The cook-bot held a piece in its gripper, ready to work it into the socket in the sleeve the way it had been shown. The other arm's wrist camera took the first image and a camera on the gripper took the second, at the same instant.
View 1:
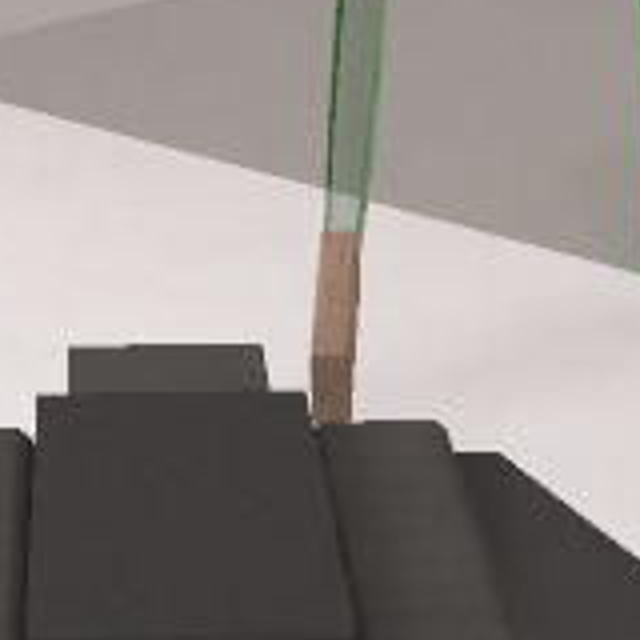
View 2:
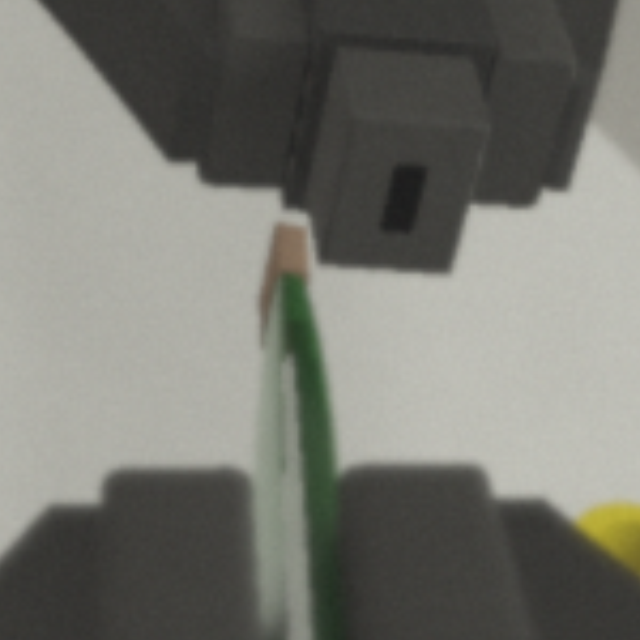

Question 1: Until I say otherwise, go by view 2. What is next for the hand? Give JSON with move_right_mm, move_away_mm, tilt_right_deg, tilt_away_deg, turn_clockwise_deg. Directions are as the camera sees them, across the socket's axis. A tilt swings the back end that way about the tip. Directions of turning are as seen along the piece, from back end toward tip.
{"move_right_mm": 9.5, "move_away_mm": 3.2, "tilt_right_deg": 1, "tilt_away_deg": 20, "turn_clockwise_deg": -3}
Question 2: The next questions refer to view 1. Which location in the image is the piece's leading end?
x=330, y=391
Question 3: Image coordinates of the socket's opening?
x=165, y=456
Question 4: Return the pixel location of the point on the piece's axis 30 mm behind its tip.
x=354, y=87
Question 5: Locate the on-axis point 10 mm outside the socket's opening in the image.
x=160, y=380
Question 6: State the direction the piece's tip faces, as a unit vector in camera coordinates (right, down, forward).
[-0.14, 0.68, -0.72]
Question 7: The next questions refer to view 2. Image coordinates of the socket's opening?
x=403, y=199
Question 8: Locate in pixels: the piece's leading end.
x=282, y=262
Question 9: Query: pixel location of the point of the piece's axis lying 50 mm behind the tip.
x=295, y=551
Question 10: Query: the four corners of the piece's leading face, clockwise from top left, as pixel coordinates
x=274, y=219, x=307, y=226, x=290, y=304, x=258, y=298
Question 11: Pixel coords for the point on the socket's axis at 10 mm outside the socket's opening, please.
x=423, y=280
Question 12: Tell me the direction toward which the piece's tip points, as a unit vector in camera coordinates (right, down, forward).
[0.05, -0.31, 0.95]
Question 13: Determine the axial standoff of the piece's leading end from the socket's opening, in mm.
8.7 mm
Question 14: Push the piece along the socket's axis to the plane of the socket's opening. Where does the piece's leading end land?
x=270, y=191
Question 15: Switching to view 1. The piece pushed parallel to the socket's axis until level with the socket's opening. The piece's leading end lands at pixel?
x=346, y=458
